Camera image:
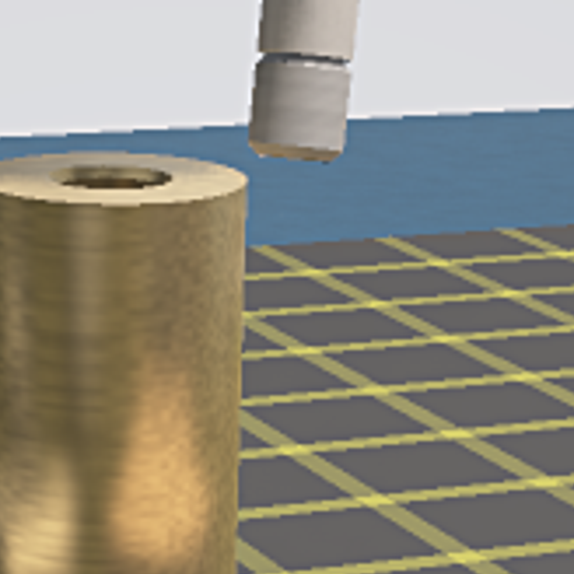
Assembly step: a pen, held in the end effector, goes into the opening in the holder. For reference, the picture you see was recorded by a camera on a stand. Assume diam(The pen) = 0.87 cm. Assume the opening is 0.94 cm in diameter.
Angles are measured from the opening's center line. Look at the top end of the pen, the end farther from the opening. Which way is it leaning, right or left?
Right

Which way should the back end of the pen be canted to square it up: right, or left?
It should be canted left.

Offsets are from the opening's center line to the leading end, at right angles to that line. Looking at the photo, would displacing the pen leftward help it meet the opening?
Yes

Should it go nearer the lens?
Yes

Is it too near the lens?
No

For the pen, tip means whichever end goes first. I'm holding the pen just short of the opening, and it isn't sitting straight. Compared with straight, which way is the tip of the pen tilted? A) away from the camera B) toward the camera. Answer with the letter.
B

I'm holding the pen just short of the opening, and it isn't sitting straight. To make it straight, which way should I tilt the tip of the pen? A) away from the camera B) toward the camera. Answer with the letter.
A

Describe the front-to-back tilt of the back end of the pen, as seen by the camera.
Leaning away from the camera
